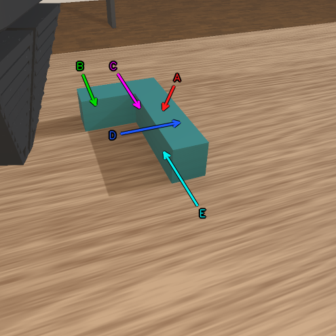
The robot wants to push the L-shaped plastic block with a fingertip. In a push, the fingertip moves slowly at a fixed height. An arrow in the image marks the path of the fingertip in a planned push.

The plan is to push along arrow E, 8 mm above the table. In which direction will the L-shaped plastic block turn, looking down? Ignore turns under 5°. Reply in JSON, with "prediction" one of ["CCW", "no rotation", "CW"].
{"prediction": "no rotation"}

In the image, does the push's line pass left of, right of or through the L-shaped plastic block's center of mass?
Through it

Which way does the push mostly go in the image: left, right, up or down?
up

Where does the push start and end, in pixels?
From (197, 205) to (164, 152)
